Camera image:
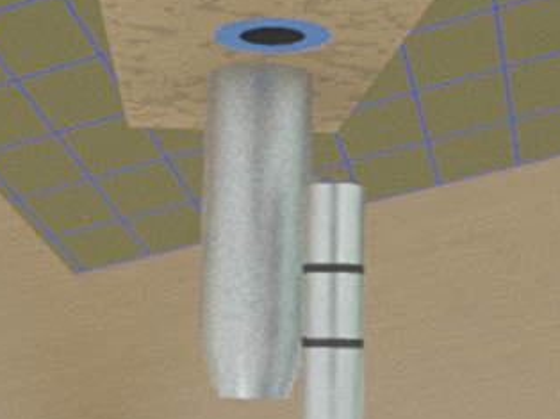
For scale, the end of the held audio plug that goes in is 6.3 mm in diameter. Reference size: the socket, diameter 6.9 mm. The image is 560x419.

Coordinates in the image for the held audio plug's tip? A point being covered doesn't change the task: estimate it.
(334, 178)
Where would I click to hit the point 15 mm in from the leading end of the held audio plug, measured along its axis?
(332, 323)
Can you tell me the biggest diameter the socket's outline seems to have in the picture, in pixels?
67 px
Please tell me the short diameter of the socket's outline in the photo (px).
19 px
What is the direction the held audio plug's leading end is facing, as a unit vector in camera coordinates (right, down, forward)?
[0.02, -0.99, 0.10]
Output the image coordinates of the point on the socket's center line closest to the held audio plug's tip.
(269, 173)
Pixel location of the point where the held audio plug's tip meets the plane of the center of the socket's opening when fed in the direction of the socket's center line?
(335, 44)
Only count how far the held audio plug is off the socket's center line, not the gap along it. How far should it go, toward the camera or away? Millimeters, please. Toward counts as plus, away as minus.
+3 mm
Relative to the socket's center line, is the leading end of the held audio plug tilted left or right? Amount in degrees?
0°
